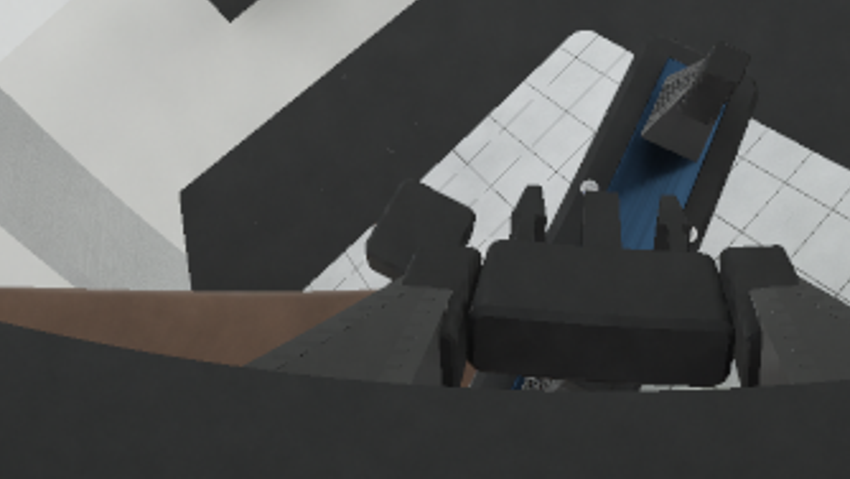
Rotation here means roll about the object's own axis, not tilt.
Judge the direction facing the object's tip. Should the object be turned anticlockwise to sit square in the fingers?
no

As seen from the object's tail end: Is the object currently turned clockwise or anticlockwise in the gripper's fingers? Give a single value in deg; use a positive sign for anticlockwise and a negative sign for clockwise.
-5

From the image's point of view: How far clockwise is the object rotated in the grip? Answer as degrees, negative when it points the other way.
5
